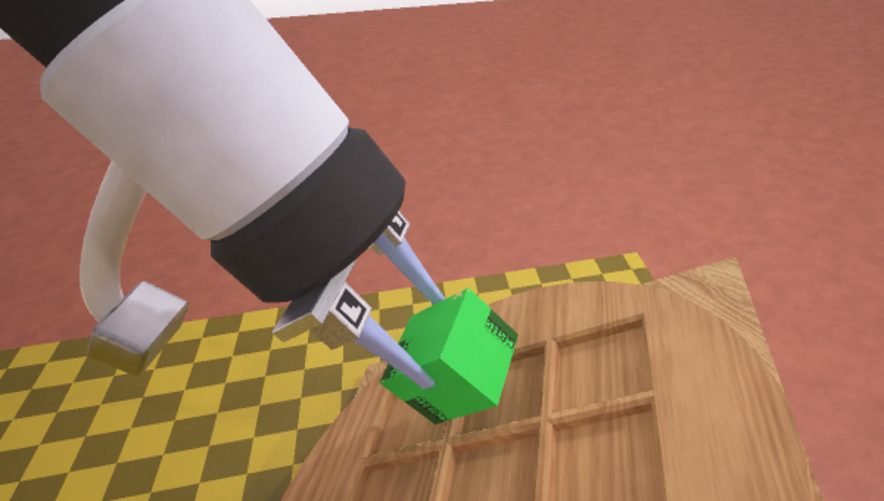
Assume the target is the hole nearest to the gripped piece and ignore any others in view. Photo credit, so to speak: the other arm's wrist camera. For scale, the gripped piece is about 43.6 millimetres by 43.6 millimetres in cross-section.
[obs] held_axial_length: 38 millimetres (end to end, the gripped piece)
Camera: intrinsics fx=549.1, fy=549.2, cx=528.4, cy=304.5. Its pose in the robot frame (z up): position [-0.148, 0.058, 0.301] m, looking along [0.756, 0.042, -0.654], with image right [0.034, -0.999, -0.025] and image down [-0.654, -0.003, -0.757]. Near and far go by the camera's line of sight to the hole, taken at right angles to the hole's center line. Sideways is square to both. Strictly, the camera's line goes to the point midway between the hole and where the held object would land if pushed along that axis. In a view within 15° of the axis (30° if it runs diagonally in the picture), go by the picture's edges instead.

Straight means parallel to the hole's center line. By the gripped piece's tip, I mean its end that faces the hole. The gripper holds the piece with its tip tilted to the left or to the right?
The tip is tilted to the right.
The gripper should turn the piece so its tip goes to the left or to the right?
So the tip goes to the left.
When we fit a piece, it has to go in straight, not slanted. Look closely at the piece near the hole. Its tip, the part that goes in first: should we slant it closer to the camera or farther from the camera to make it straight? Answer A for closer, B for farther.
B
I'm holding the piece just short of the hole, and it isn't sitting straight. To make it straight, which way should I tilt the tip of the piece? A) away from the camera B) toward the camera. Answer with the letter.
A
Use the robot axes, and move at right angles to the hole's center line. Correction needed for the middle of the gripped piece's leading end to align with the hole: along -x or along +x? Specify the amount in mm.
+x, 4.2 mm
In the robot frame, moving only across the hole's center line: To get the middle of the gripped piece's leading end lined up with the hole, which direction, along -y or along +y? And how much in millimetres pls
-y, 4.9 mm
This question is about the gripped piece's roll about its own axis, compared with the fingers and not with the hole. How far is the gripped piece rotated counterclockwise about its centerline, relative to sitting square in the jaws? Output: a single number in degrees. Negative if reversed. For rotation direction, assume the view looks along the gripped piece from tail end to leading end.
-9
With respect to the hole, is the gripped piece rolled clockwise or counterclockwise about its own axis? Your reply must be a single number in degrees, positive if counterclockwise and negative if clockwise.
-9
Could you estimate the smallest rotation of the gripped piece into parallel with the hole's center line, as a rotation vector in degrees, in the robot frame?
[14, -1, 0]
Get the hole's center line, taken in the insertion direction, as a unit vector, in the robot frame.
[-0.02, -0.40, -0.92]
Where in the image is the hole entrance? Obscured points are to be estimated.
[499, 386]
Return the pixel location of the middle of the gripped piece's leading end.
[477, 379]
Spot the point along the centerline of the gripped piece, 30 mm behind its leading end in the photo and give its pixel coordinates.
[435, 344]
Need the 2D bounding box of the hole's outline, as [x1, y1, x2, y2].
[452, 343, 543, 433]
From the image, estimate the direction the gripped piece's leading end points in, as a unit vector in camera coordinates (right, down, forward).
[0.63, 0.62, 0.47]
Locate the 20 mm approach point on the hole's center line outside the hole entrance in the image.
[481, 362]
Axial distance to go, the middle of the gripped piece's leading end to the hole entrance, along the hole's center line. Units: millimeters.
13.6 mm
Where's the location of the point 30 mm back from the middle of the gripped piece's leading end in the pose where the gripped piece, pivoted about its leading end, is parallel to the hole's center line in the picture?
[447, 339]
